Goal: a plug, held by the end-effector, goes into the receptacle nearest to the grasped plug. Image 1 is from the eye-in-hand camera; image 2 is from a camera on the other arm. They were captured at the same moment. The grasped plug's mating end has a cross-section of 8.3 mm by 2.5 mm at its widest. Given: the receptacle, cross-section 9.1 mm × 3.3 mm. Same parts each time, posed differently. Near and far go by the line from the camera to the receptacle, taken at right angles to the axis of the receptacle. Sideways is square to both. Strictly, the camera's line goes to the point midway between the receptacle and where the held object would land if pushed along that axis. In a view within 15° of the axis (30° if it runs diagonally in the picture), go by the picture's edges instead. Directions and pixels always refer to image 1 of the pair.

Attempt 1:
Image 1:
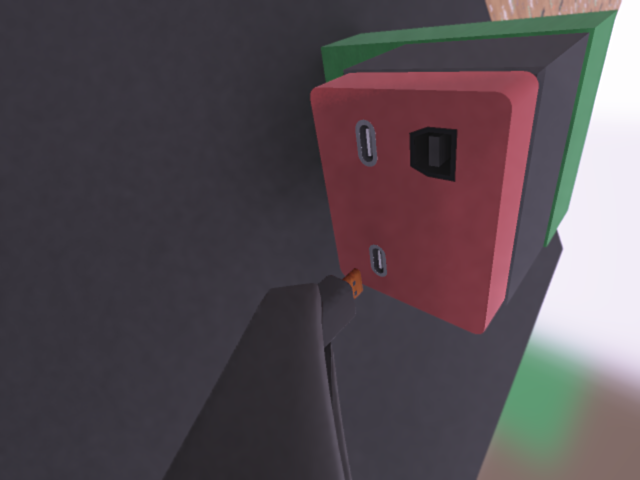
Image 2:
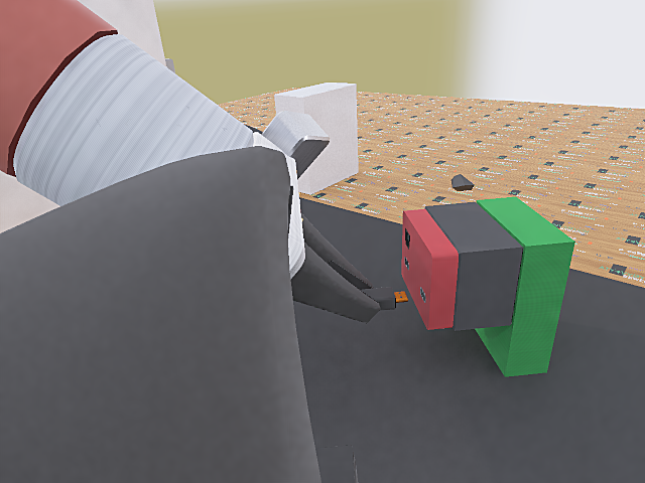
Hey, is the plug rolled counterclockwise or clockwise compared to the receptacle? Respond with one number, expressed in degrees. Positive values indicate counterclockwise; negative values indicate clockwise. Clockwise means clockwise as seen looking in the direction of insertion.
0
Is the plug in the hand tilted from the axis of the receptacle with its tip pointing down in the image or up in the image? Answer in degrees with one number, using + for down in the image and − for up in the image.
0
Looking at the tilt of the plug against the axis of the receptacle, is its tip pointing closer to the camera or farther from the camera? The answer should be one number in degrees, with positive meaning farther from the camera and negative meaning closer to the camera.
0
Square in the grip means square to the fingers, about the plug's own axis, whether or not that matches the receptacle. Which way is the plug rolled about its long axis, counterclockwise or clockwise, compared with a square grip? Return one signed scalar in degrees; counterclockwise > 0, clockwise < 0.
0
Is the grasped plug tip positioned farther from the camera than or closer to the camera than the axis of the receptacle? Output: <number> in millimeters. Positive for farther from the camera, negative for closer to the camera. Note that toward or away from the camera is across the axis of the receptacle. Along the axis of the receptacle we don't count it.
0.0
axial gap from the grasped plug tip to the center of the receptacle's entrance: 9.3 mm

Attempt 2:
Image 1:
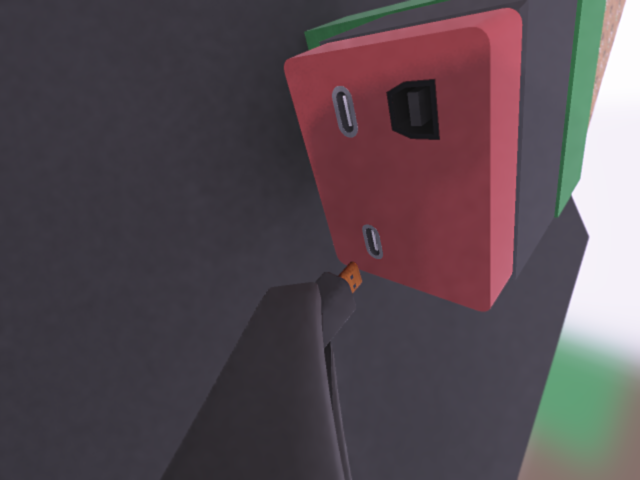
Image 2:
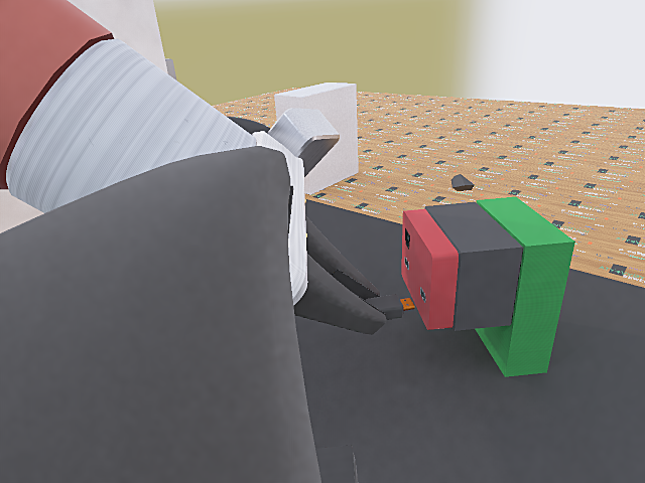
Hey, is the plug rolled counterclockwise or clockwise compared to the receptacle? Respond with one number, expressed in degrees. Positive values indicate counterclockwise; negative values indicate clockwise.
-4
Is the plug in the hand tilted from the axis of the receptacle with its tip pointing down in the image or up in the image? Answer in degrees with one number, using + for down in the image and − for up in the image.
-4
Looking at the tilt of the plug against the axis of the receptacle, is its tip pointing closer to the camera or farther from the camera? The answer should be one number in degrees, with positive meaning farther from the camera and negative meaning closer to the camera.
-5
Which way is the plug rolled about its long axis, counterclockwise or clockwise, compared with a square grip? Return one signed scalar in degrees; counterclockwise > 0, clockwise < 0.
0
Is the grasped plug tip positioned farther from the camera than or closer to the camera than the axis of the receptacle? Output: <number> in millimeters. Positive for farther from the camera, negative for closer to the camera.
4.6
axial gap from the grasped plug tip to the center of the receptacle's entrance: 7.3 mm

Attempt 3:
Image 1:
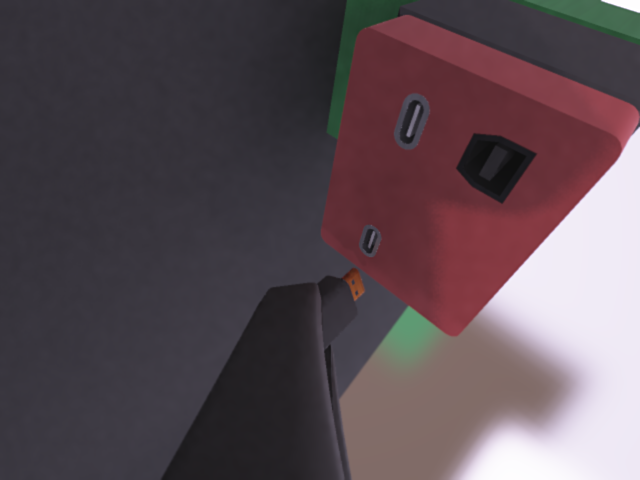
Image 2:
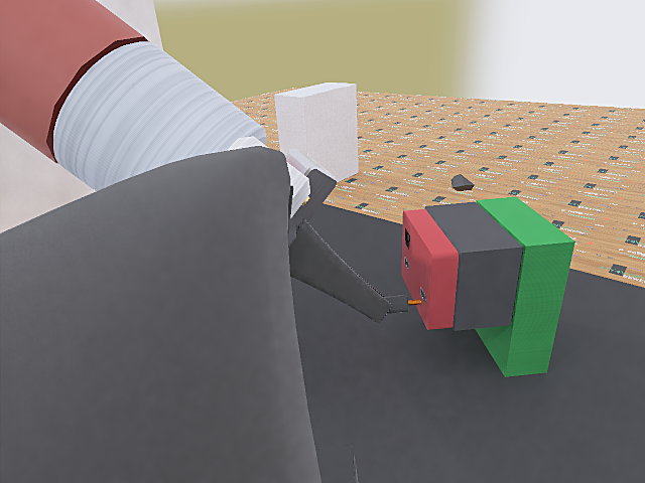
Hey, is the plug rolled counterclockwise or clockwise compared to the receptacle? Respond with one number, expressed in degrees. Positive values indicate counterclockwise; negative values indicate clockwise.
33
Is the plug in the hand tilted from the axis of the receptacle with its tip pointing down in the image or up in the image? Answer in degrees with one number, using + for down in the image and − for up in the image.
0
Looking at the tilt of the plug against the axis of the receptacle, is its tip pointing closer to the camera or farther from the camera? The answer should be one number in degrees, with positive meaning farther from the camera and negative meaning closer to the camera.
0
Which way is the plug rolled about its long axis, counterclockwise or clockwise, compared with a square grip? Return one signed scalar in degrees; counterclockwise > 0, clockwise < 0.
11
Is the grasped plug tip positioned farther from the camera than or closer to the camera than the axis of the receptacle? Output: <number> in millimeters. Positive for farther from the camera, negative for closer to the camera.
8.6
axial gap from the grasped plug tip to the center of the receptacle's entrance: 5.0 mm

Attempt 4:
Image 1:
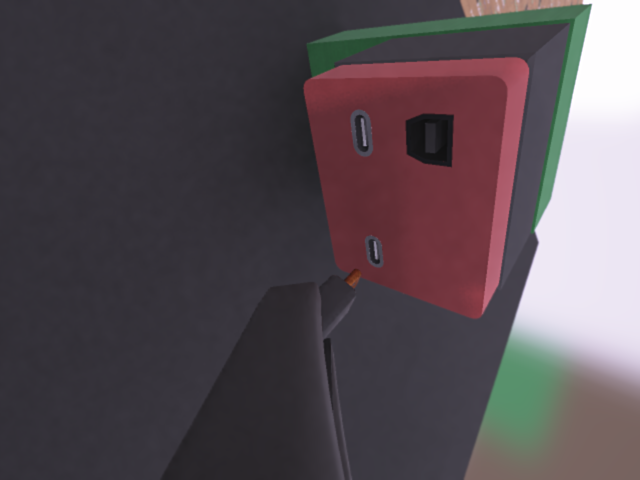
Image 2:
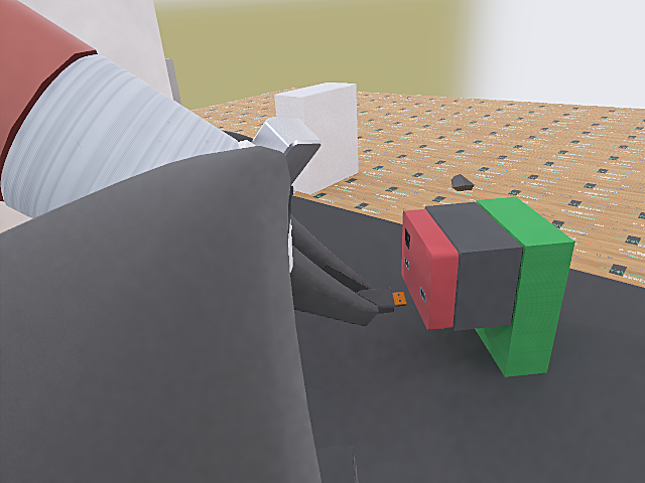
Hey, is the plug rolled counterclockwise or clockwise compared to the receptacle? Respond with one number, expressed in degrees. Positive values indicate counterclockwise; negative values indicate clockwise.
-26
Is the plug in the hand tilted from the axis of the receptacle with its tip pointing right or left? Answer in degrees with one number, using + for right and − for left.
0
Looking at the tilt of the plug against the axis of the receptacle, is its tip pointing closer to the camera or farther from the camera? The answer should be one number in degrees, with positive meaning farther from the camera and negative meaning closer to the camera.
0
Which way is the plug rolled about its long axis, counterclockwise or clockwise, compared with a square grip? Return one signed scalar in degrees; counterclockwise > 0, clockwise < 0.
-26
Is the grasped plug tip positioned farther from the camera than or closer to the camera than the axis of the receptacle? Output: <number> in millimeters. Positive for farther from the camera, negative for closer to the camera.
1.5
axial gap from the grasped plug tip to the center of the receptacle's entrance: 10.3 mm

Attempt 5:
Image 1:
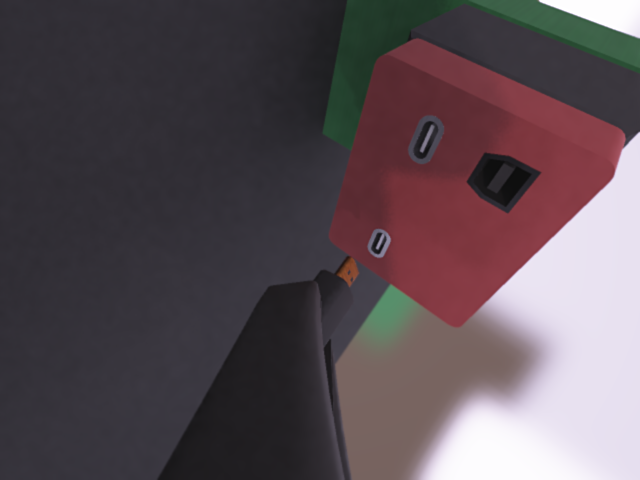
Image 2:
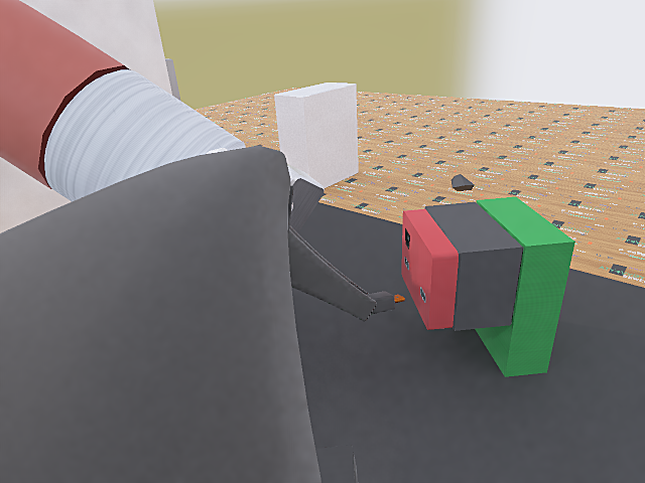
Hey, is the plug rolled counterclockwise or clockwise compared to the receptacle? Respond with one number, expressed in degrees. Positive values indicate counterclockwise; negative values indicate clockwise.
18
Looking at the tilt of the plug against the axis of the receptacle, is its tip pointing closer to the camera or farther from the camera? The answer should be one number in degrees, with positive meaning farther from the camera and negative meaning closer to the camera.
-14
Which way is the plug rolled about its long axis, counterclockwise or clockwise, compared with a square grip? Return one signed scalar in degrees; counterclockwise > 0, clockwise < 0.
-7
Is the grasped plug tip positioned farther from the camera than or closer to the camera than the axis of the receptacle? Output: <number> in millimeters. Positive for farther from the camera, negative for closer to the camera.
-0.5
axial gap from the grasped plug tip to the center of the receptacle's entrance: 11.7 mm

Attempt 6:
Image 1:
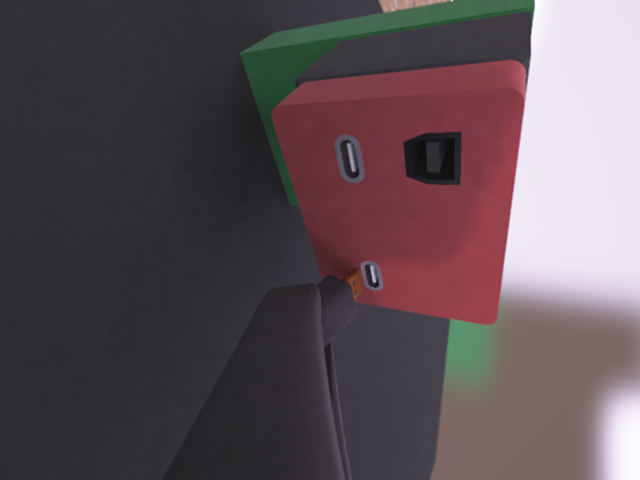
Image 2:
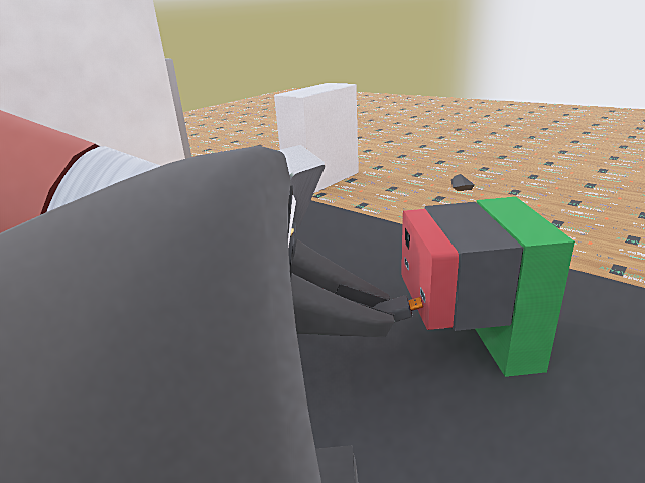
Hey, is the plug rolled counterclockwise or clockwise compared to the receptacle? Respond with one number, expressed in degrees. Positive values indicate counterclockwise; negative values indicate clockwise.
0
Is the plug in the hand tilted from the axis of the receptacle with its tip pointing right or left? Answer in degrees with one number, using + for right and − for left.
19
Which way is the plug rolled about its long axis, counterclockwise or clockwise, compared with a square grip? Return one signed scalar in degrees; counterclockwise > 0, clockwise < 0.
0
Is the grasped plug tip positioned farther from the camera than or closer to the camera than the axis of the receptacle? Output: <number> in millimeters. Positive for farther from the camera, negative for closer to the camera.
2.6
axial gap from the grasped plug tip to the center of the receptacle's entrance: 0.8 mm
